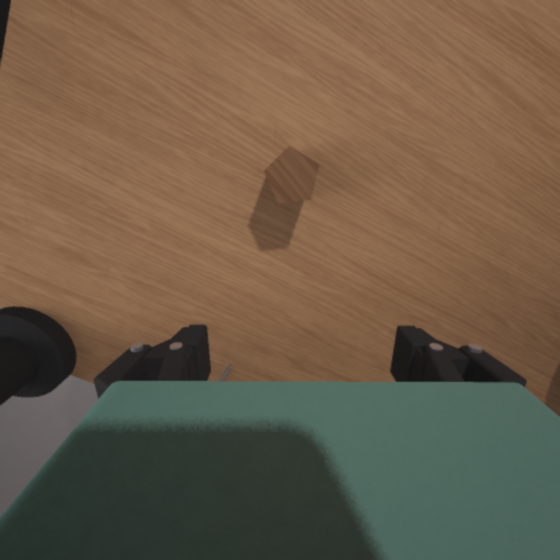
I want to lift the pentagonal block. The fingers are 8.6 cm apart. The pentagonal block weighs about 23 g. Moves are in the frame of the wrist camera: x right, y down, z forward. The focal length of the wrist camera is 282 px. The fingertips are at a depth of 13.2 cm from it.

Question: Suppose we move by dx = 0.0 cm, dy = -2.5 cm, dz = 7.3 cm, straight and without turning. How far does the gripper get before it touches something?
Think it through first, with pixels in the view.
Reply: Path of the gripper's tip: (301, 349) to (293, 289)
Height above the table: 12.5 cm to 4.7 cm
Nothing is in the way.
Answer: All the way
